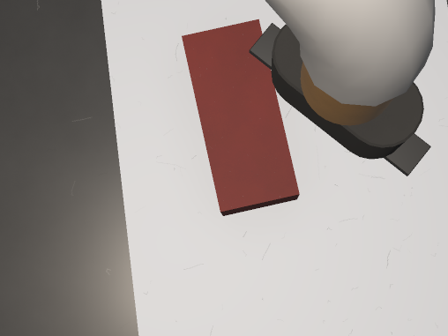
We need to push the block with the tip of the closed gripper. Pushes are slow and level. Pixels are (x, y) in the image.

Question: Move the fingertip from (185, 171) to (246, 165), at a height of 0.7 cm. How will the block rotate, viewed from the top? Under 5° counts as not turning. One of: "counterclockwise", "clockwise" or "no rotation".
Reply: counterclockwise
